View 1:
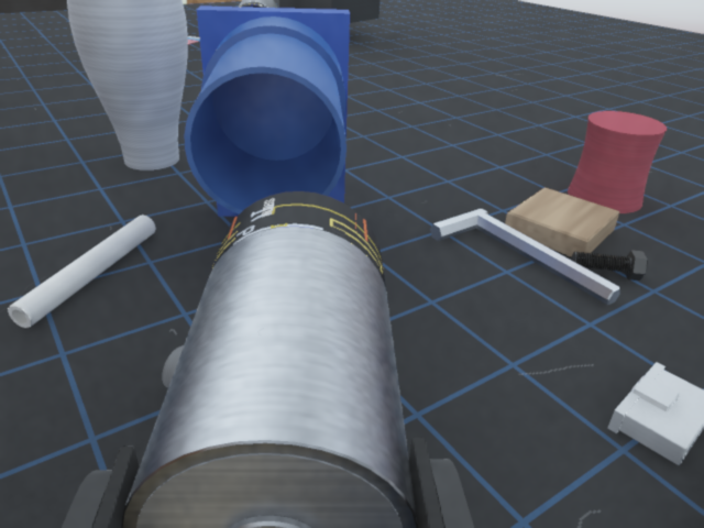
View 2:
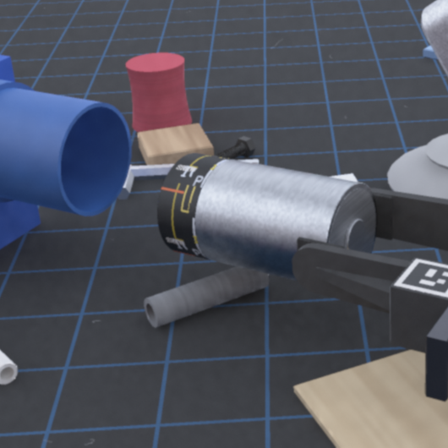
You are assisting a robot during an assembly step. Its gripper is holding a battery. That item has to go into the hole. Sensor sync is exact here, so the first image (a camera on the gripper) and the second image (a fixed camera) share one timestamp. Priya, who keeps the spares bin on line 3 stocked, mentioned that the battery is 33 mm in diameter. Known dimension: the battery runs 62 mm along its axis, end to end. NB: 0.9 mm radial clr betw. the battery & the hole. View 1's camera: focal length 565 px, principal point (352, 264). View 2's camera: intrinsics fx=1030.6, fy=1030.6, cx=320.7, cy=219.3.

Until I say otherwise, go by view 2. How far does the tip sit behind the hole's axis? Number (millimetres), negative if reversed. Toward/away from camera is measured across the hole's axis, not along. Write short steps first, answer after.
View 2: tip at (188, 202), hole at (96, 159)
View 1: tip at (301, 264), hole at (266, 149)
Let g be the gap along the axis, d the offset away from view 2's camera, and s the offset downward in view 2
s ≈ 7.8 mm
In view 2 it looks 31.2 mm out along the axis: 0.79 g + 0.61 d - 0.01 s = 31.2
In view 1 it looks 10.8 mm across the axis (right is positive): 0.95 d - 0.32 s = 10.8
Solving: g = 28.8 mm, d = 14.0 mm
Answer: 14.0
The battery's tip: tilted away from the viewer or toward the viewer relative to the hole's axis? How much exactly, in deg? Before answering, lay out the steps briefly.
Tip at (188, 202)
50 mm back along its center line: (321, 230)
If it were straight, that would be at (324, 231)
The difference has a component of 3.5 px toward the viewer
At about 1.37 px/mm, that's 3.5 / 1.37 = 2.6 mm
Its rear end leans asin(2.6 / 50) = 3° that way, so its tip points away from the viewer
Answer: 3 deg away
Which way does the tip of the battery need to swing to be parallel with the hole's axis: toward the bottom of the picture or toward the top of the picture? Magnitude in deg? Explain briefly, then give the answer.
Tip at (188, 202)
50 mm back along its center line: (321, 230)
If it were straight, that would be at (324, 231)
The difference has a component of 0.0 px toward the bottom of the picture
At about 3.29 px/mm, that's 0.0 / 3.29 = 0.0 mm
Its rear end leans asin(0.0 / 50) = 0° that way
Answer: 0 deg
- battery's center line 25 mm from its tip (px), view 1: (293, 342)
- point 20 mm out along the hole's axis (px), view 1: (260, 184)
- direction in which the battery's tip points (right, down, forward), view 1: [-0.02, -0.51, 0.86]
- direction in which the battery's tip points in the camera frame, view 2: [-0.87, -0.18, 0.47]
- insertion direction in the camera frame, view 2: [-0.89, -0.18, 0.42]
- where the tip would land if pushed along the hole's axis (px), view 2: (117, 188)
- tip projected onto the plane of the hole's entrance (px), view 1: (302, 202)
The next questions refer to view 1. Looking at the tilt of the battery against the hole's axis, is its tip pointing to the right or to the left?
right
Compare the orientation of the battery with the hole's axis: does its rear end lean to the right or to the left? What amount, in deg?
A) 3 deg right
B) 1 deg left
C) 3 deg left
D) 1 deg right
C
